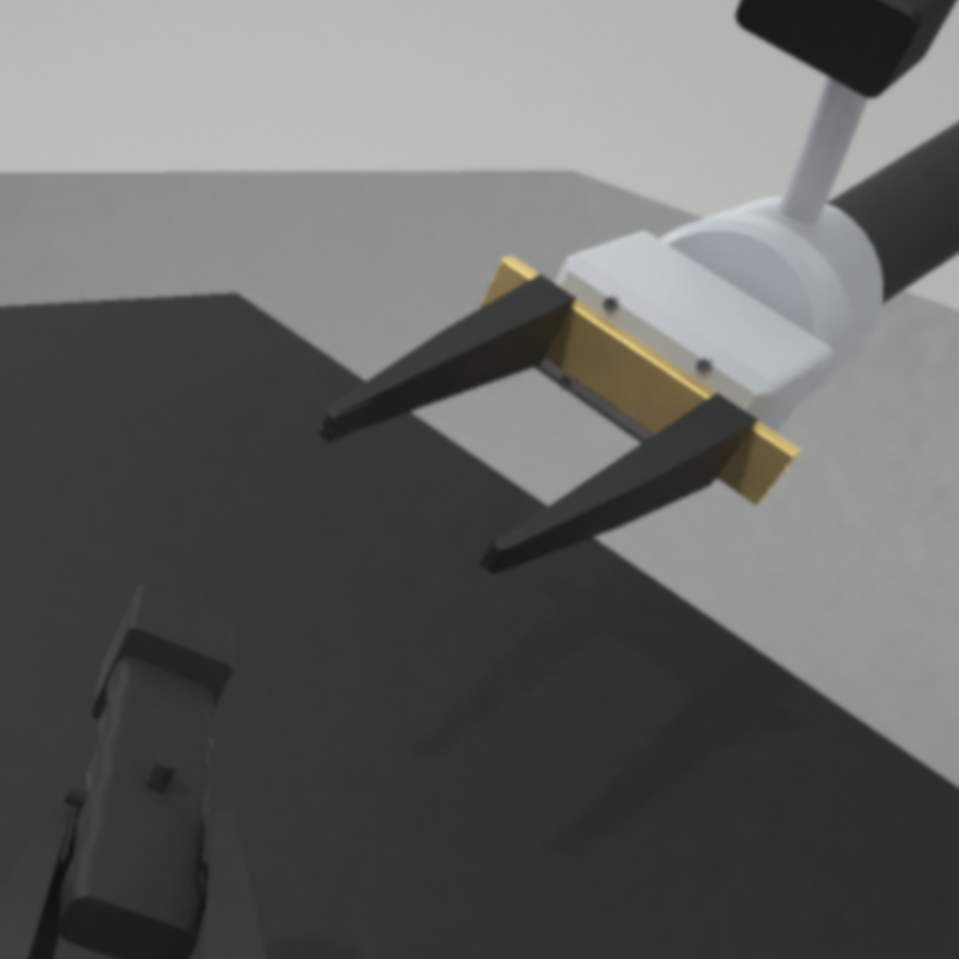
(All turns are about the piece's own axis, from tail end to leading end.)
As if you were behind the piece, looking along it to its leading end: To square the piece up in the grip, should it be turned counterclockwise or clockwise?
Counterclockwise
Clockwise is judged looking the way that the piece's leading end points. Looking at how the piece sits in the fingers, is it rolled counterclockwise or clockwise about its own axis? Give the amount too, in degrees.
23.7 deg clockwise
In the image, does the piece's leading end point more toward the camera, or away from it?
Away
